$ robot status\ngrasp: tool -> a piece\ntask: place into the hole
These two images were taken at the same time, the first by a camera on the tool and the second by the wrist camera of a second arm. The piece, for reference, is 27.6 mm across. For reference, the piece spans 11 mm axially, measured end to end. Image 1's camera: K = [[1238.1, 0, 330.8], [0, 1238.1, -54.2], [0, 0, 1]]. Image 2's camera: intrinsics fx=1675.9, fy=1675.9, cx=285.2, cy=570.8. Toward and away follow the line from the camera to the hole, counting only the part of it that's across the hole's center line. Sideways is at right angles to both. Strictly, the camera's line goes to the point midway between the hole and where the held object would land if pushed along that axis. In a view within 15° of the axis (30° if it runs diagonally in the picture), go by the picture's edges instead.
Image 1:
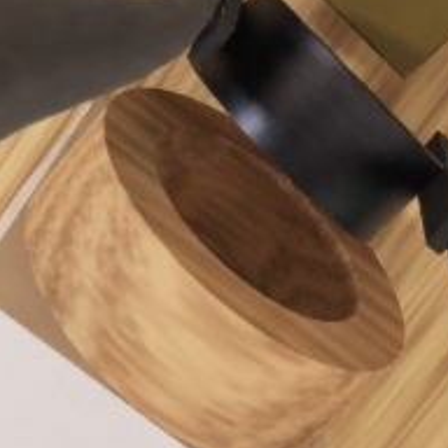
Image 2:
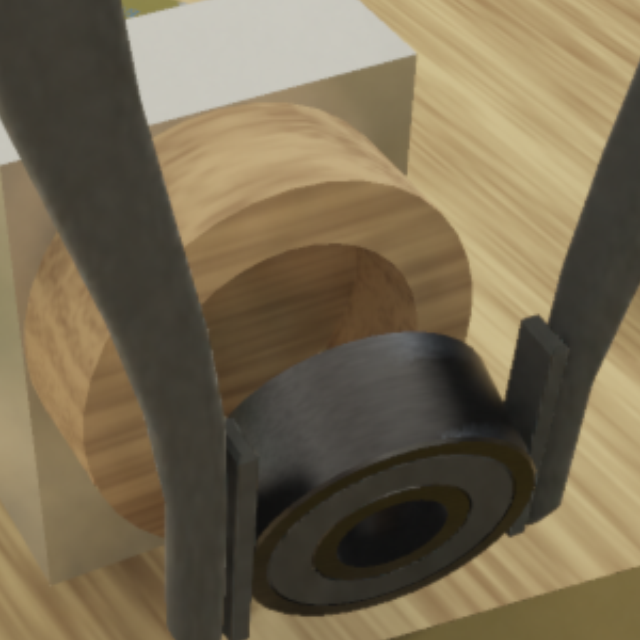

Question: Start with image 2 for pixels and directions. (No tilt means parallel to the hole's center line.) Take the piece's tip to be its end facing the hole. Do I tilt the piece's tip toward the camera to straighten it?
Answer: No.
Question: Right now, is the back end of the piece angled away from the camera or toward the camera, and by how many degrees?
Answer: Away from the camera, 8 degrees
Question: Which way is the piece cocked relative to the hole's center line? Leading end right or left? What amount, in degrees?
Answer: Right, 13°
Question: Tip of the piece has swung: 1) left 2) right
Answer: 2
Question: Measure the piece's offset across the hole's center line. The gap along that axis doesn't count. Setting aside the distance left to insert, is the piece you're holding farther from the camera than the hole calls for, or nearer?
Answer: Farther
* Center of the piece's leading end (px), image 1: x=277, y=148
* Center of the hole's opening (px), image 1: x=259, y=219
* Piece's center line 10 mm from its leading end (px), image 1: x=344, y=83
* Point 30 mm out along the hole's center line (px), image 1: x=443, y=9
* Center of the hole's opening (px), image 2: x=285, y=375
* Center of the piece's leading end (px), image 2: x=346, y=430
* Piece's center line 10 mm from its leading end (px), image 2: x=386, y=520
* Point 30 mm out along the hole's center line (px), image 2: x=460, y=592
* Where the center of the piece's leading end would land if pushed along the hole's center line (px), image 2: x=312, y=389
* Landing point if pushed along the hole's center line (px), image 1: x=240, y=191
